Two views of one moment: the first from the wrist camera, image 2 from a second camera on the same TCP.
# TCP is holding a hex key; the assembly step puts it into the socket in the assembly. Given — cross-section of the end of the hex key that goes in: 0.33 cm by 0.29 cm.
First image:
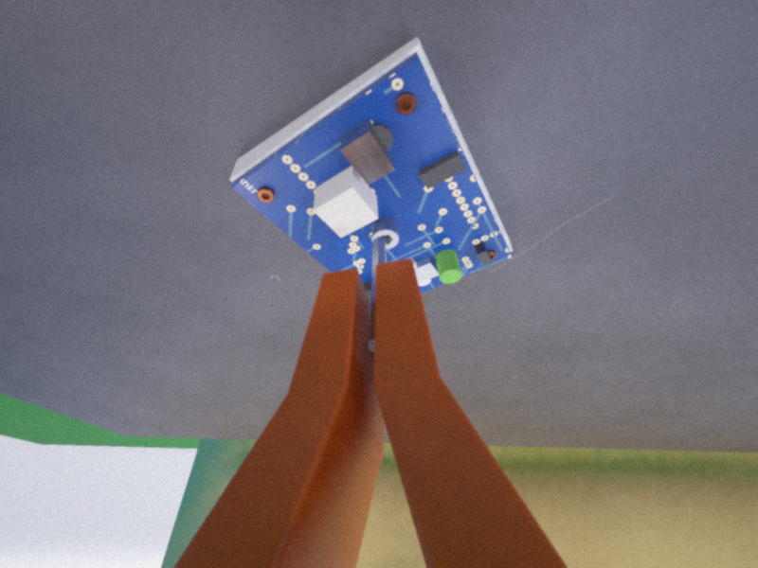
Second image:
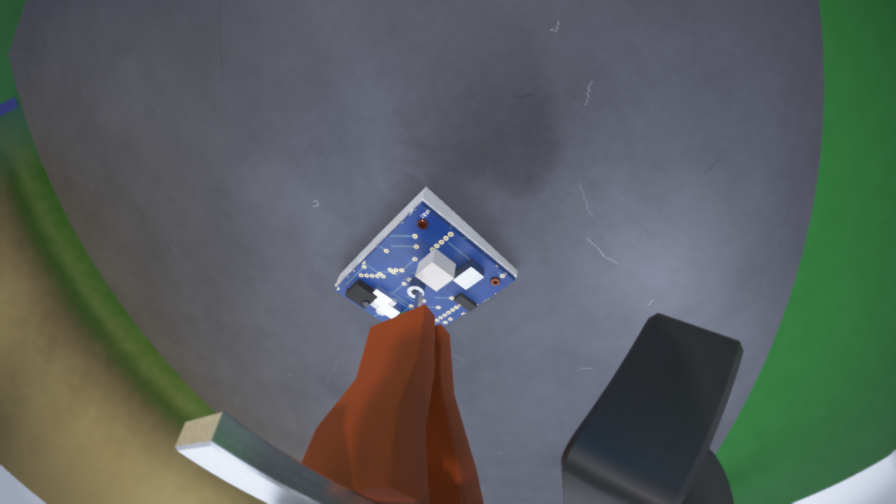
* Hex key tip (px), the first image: (379, 241)
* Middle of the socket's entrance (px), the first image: (385, 239)
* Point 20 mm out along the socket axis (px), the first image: (391, 304)
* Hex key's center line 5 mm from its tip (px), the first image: (379, 254)
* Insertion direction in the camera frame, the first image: [-0.05, -0.78, 0.62]
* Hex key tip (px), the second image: (419, 294)
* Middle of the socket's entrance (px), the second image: (415, 292)
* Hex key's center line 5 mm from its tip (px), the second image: (418, 302)
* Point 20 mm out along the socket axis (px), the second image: (405, 330)
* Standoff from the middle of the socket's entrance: 3.1 mm
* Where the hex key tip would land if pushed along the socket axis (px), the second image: (420, 288)
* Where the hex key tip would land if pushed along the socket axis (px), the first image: (378, 232)
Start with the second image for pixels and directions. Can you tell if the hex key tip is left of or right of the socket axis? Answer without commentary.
Right
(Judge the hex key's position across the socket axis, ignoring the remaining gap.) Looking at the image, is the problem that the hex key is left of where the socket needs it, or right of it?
It's right of it.
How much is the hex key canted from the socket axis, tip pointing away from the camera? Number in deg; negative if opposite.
7
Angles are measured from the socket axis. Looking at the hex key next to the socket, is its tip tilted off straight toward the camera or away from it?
Its tip is tilted off away from the camera.
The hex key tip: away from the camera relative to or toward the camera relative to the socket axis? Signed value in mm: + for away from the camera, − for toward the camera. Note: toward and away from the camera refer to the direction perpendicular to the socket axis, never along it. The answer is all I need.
-2.7
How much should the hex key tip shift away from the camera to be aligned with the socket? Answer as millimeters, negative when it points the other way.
2.7
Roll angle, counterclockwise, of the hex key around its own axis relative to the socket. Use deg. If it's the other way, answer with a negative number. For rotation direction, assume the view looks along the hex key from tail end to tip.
-24
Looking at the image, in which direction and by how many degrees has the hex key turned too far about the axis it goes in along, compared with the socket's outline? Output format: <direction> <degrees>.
clockwise 24
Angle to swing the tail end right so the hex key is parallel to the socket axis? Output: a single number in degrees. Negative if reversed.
-6
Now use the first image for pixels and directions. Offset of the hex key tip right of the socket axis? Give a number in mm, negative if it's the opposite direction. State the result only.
-1.5
